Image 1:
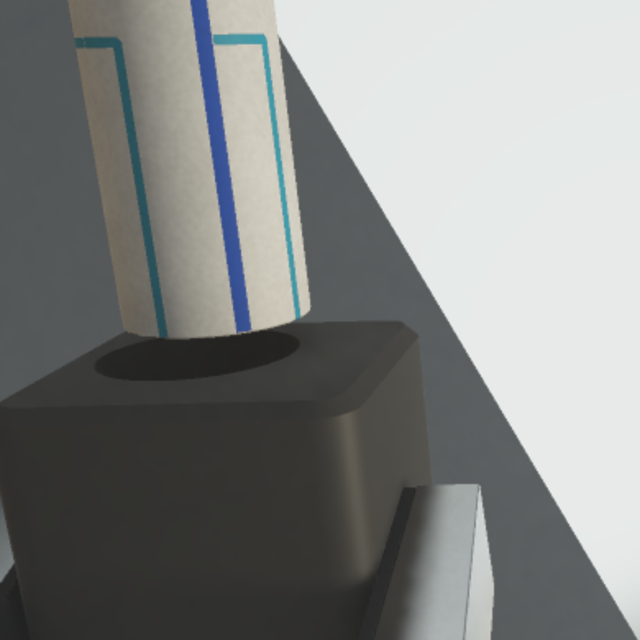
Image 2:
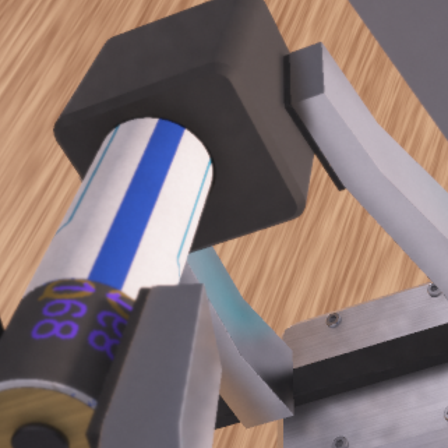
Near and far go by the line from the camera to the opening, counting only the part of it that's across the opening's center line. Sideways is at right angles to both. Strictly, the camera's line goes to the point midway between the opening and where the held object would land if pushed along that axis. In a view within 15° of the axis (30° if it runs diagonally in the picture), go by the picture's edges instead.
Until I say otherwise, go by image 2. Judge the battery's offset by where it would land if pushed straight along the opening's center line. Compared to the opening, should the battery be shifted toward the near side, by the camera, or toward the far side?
Toward the far side, 3 mm.
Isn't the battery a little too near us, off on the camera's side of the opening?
Yes
